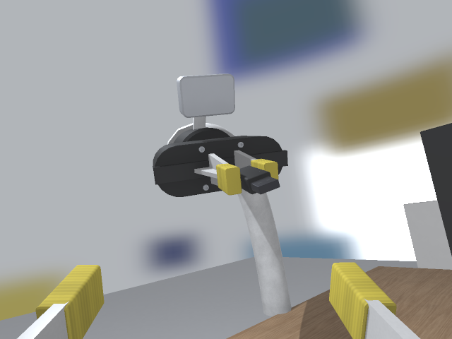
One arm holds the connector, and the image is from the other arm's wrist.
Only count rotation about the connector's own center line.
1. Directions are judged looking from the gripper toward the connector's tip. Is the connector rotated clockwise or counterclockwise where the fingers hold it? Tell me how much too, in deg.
Clockwise, 12 degrees

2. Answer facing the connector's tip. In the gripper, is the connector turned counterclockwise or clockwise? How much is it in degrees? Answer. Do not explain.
Counterclockwise, 12 degrees

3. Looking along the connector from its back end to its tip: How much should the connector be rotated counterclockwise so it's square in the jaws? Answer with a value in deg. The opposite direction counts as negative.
12

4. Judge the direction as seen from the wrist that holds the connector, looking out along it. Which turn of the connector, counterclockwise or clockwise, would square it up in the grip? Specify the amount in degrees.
Counterclockwise, 12 degrees
